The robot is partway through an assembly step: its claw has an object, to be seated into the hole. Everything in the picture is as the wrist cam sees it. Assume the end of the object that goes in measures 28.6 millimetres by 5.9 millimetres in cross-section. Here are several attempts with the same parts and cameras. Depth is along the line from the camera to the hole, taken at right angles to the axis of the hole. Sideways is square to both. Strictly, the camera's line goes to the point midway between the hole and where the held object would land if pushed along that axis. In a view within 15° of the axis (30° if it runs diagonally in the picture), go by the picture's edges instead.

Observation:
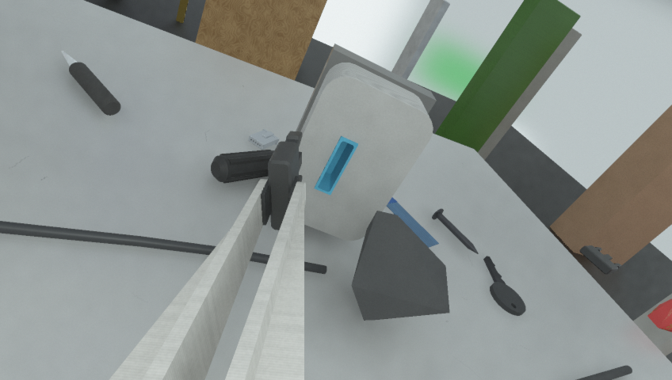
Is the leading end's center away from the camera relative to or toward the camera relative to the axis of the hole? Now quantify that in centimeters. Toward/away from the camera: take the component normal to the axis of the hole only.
0.38 cm toward
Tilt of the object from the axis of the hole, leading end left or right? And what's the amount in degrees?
2.5 degrees right
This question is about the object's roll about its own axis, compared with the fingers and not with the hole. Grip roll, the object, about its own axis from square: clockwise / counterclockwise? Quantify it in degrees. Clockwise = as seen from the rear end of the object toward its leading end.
0.0 degrees
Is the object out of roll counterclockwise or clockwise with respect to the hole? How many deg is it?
22.6 degrees counterclockwise
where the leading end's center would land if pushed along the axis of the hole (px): [296, 154]

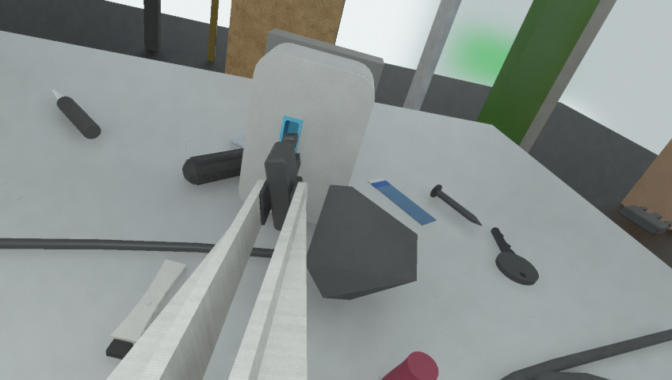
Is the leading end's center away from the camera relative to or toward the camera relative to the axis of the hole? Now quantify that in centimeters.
0.12 cm away
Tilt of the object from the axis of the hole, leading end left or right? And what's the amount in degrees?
0.4 degrees left
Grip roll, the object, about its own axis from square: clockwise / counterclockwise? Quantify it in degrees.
5.4 degrees counterclockwise
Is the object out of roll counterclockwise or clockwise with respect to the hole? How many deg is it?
16.8 degrees counterclockwise
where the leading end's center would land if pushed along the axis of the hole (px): [295, 155]

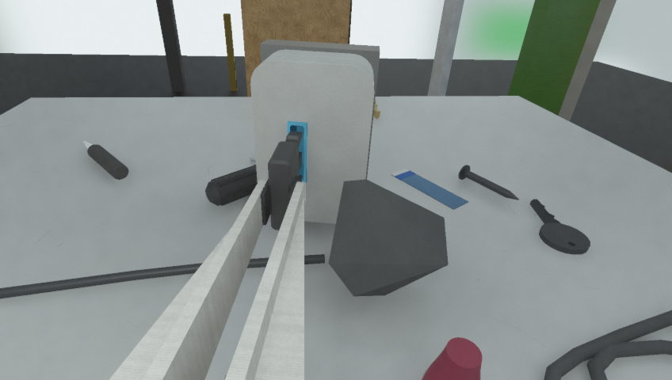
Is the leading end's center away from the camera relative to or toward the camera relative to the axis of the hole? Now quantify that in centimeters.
0.03 cm away
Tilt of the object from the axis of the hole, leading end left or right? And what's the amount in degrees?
0.4 degrees left
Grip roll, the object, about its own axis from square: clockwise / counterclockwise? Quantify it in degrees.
0.0 degrees
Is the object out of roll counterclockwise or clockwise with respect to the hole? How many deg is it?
0.0 degrees
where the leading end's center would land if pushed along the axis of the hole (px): [296, 154]

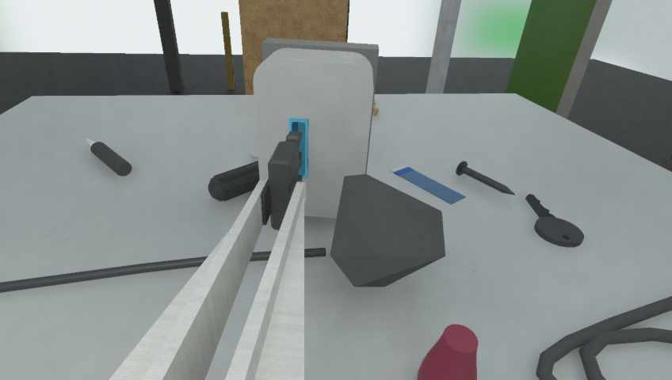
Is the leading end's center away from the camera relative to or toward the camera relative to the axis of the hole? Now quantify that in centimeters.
0.00 cm
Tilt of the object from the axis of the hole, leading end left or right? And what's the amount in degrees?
0.0 degrees
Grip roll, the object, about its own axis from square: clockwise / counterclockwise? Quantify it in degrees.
0.0 degrees
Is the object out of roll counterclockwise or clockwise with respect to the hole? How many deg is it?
0.0 degrees
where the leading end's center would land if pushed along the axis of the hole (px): [298, 150]

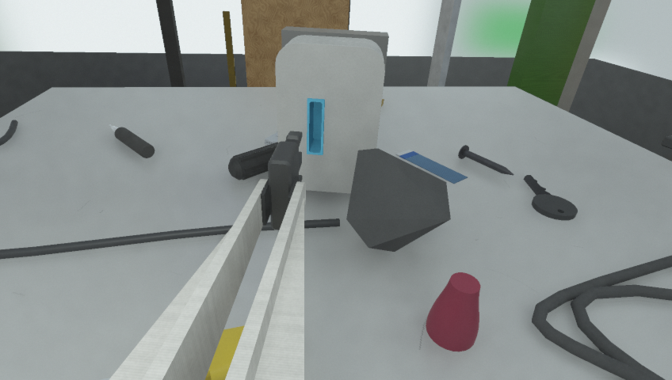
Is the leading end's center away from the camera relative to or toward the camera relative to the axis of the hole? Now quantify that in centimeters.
0.49 cm away
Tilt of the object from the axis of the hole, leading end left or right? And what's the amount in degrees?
0.0 degrees
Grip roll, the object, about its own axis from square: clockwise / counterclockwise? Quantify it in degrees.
0.0 degrees
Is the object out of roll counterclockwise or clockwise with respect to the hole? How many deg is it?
0.0 degrees
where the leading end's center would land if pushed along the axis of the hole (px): [304, 133]

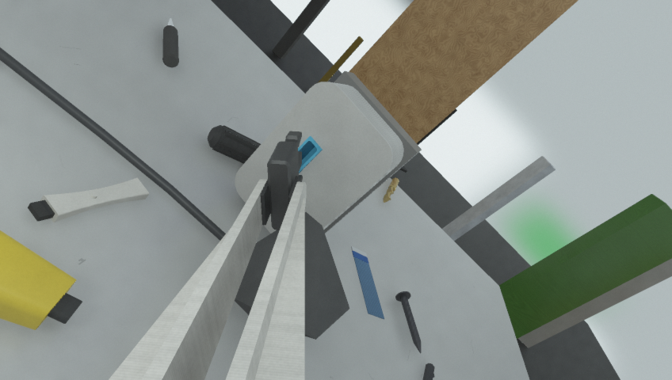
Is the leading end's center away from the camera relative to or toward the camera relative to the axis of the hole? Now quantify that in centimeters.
0.71 cm toward
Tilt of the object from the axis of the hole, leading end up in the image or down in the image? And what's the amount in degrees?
22.1 degrees up
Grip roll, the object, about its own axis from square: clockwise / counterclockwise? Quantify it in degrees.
0.9 degrees counterclockwise
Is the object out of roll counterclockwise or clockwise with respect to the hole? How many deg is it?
40.2 degrees counterclockwise
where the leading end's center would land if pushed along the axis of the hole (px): [305, 154]

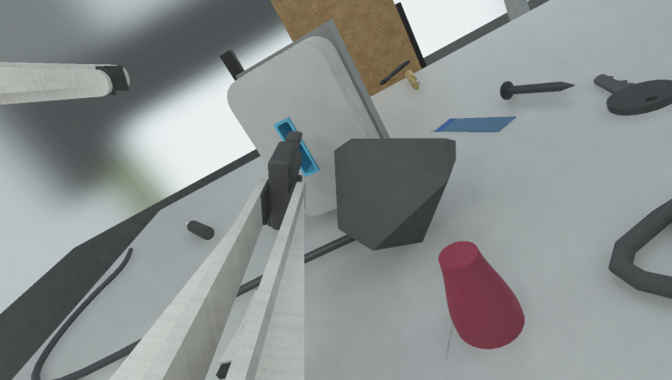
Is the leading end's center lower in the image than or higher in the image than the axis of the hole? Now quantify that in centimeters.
0.15 cm higher
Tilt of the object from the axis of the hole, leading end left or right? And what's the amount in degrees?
6.1 degrees left
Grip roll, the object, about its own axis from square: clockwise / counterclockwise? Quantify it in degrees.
0.0 degrees
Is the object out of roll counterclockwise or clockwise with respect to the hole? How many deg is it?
31.2 degrees clockwise
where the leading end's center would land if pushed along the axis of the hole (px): [302, 146]

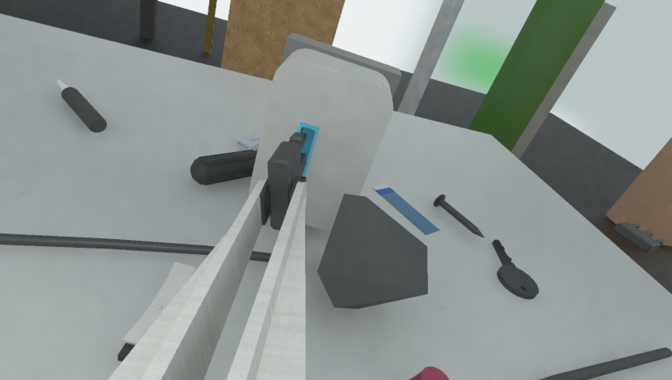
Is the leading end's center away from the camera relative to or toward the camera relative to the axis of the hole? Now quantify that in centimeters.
0.04 cm away
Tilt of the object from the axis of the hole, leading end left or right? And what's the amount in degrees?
3.8 degrees right
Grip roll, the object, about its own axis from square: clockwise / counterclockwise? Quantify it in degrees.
0.0 degrees
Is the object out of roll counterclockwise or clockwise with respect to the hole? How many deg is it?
14.6 degrees counterclockwise
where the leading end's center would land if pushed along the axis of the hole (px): [301, 156]
